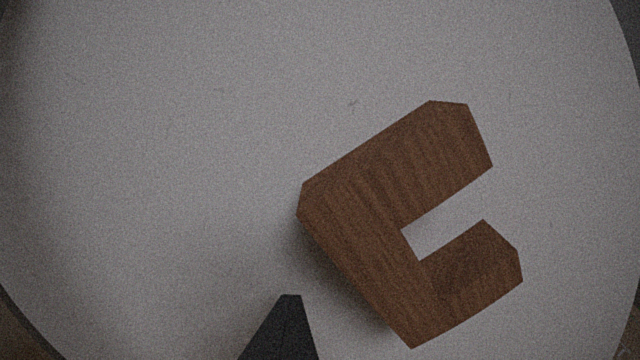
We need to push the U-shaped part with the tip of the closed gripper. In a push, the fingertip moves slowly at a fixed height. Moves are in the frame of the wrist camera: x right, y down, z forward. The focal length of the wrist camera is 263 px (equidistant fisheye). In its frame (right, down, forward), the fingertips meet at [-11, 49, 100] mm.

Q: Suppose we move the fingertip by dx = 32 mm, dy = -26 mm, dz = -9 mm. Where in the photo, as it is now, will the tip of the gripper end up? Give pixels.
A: [378, 245]

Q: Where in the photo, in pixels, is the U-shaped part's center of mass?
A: [416, 245]

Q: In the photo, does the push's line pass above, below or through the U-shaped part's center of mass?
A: Above it

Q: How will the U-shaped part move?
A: It slides, and turns clockwise by about 15° (seen from above).

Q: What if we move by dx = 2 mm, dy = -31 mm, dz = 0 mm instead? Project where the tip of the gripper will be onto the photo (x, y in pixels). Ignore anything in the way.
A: [296, 226]

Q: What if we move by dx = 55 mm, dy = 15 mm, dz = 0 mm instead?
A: [417, 323]
